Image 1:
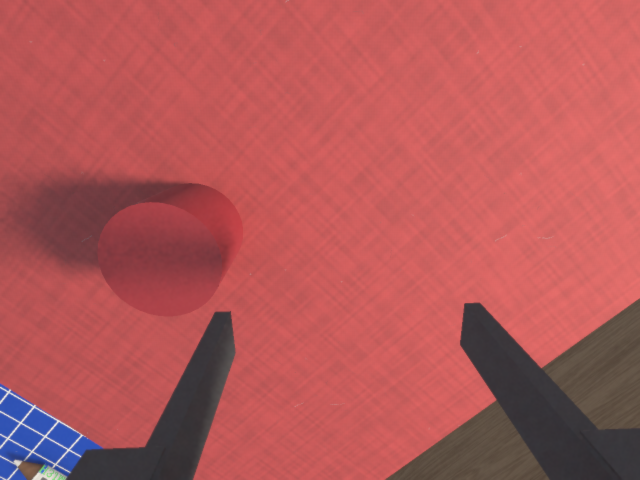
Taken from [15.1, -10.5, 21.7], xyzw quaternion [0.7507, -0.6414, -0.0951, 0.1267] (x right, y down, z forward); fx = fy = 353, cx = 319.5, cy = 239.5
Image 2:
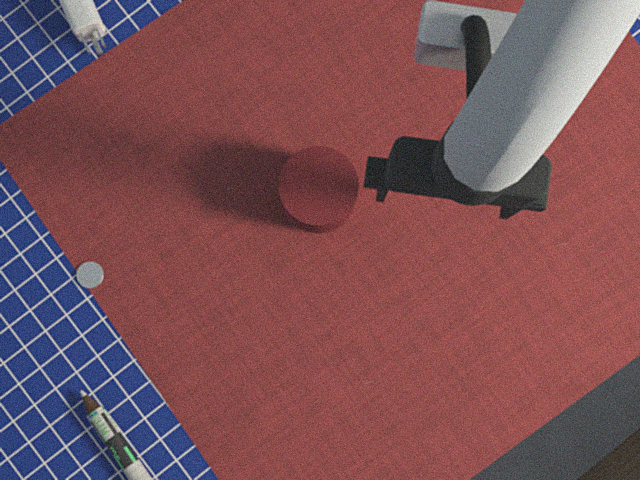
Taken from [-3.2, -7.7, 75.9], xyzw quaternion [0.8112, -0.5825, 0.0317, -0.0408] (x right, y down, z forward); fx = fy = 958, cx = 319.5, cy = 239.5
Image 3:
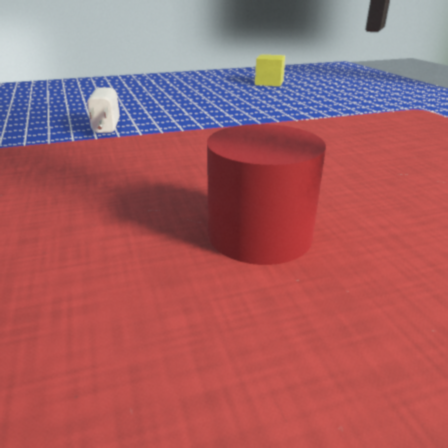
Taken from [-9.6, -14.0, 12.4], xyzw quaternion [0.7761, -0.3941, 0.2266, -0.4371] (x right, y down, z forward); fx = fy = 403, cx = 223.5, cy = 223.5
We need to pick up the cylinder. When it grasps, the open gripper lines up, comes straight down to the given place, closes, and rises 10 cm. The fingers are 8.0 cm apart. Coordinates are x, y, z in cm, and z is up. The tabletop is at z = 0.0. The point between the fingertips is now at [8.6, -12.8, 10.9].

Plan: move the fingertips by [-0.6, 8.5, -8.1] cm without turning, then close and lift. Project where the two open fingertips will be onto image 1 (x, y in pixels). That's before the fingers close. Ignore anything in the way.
[110, 240] and [254, 235]

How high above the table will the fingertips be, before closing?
2.8 cm

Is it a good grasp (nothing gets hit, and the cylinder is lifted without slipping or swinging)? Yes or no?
Yes

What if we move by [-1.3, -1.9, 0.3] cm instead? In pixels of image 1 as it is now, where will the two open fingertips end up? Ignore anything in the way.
[282, 372] and [504, 364]

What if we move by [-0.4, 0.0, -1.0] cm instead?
[238, 324] and [447, 317]

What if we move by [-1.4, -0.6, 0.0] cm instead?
[247, 366] and [466, 358]

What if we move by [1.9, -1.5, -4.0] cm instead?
[289, 249] and [468, 243]

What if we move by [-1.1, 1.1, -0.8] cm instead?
[207, 340] and [417, 332]

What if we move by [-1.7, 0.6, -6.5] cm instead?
[244, 289] and [393, 284]

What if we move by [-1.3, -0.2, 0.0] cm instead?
[237, 362] and [457, 354]
